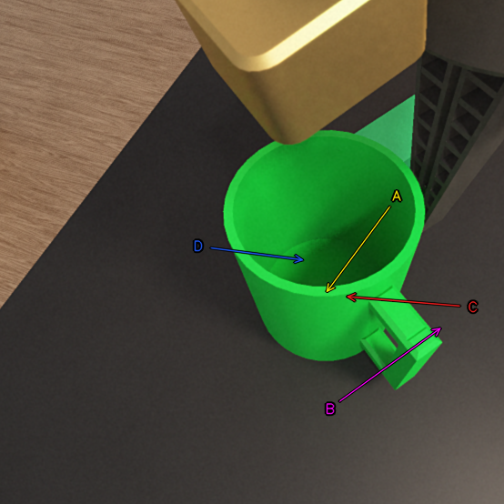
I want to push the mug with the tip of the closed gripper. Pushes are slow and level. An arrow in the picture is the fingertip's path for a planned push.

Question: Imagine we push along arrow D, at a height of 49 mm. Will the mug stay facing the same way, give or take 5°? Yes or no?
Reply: Yes

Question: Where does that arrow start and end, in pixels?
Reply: From (210, 247) to (302, 259)
